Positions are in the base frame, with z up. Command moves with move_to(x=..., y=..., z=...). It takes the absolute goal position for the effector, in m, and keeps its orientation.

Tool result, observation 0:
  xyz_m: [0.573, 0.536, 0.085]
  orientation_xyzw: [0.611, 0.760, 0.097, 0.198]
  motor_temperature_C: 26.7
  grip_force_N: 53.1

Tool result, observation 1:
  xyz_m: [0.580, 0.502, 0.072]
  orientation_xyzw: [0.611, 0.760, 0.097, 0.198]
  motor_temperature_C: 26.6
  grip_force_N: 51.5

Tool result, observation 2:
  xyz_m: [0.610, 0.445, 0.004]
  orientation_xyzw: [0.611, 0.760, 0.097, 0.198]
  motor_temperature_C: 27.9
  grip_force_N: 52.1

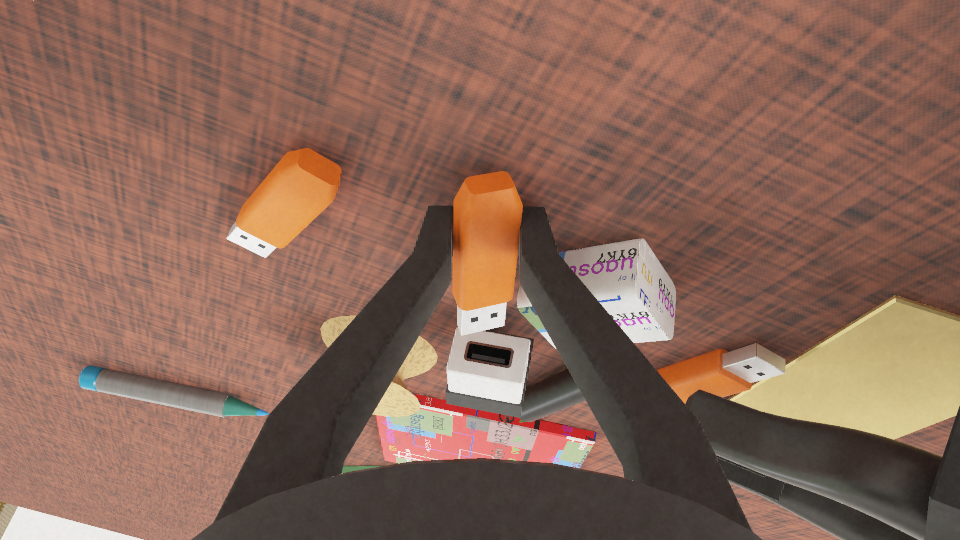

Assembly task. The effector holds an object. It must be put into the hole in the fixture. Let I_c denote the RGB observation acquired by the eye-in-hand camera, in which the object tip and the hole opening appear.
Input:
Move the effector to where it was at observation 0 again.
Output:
move_to(x=0.573, y=0.536, z=0.085)
